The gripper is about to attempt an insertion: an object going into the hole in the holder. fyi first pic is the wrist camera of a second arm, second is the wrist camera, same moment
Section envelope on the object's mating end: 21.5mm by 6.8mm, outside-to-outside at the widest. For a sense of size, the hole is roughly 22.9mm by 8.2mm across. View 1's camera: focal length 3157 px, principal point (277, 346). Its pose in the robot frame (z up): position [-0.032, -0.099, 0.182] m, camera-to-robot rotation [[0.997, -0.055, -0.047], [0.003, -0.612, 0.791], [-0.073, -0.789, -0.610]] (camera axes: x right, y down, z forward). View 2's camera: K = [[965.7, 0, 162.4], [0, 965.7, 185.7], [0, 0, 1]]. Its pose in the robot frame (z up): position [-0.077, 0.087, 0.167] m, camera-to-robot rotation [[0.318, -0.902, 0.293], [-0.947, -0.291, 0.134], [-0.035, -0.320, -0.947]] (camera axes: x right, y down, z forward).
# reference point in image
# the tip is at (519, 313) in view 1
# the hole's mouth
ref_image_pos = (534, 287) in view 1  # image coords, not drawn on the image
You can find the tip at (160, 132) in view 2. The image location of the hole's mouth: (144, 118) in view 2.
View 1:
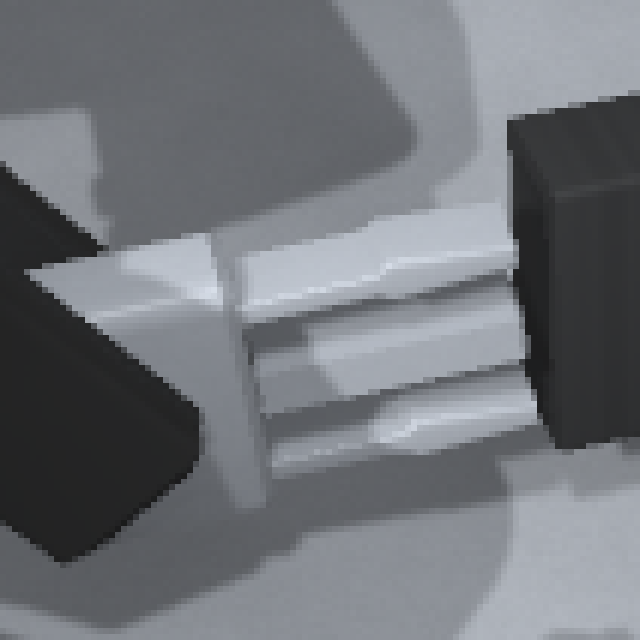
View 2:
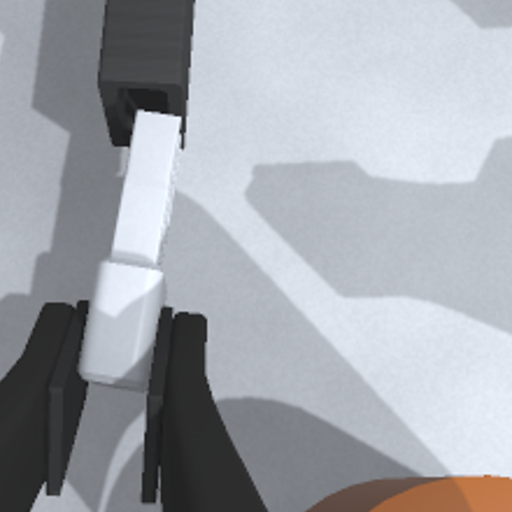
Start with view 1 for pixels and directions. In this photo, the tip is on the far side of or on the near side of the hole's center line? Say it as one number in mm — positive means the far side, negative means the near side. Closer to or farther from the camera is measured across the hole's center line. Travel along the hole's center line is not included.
-2.2
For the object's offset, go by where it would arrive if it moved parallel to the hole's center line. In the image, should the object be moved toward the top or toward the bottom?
Top
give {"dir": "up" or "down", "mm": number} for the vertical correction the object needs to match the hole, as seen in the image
{"dir": "up", "mm": 1.8}
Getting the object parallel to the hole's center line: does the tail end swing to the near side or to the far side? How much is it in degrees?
Near side, 7°
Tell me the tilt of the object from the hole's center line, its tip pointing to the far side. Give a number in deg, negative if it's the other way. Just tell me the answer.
-7
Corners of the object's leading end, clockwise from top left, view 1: (498, 198), (516, 247), (539, 424), (522, 374)
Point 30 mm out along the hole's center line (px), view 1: (187, 360)
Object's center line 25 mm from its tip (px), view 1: (225, 376)
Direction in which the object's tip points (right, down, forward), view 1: [0.98, -0.21, 0.02]
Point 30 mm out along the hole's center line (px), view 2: (128, 300)
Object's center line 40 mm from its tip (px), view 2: (116, 382)
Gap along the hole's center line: 2.2 mm
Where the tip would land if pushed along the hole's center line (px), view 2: (161, 119)
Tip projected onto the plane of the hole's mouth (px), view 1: (545, 307)
